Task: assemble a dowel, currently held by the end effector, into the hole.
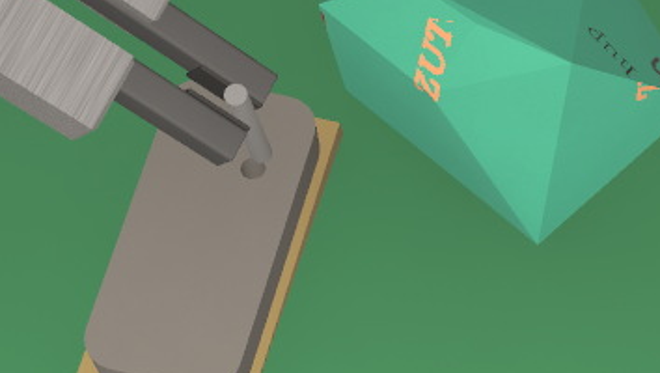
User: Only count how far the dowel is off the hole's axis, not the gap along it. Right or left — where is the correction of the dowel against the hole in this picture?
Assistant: Left
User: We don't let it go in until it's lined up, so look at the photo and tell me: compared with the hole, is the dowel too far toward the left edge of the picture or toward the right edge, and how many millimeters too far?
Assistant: Toward the right edge, 2.7 mm
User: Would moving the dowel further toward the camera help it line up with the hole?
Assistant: Yes
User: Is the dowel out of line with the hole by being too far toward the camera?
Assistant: No
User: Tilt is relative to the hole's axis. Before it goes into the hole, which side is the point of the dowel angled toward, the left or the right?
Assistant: It's angled toward the right.
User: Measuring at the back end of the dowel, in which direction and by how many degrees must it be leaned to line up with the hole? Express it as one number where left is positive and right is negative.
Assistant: -4.4°
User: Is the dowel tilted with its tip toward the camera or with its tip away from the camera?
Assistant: It's tilted 5.8° with its tip away from the camera.
